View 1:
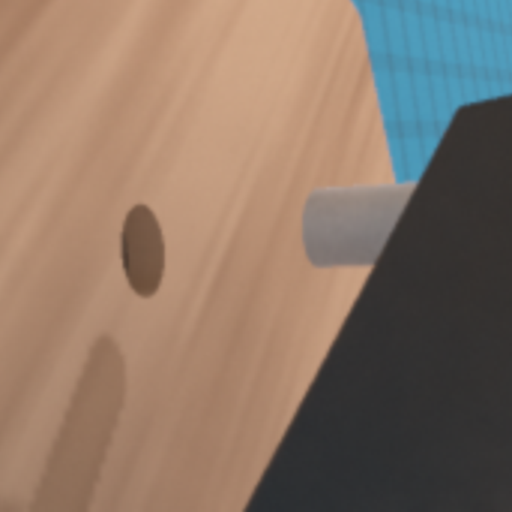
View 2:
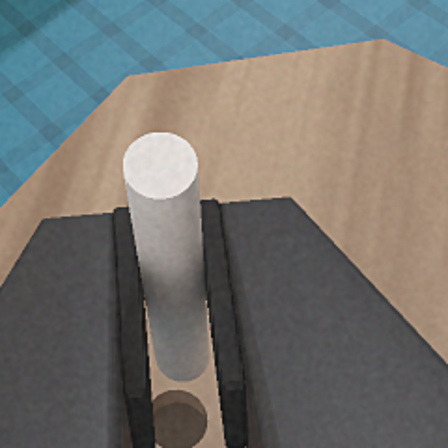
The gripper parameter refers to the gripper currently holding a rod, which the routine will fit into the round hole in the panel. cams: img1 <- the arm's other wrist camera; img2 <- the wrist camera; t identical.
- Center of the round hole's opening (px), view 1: (143, 250)
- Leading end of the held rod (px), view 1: (318, 227)
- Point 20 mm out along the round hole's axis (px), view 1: (387, 209)
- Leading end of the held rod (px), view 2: (182, 353)
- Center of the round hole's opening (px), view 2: (176, 419)
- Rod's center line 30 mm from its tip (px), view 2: (166, 221)
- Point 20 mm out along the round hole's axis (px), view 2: (165, 329)
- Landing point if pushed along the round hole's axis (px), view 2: (188, 414)
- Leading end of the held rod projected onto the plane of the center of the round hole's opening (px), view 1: (152, 255)
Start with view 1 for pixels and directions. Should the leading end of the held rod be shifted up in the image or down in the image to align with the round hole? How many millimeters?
0 mm
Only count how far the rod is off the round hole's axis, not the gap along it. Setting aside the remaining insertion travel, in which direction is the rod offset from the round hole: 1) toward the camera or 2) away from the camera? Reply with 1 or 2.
2
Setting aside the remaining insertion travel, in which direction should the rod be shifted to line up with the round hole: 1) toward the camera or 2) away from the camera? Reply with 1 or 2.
1
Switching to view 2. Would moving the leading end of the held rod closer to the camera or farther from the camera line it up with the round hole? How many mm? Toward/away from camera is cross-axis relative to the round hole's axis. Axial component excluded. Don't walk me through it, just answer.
0 mm
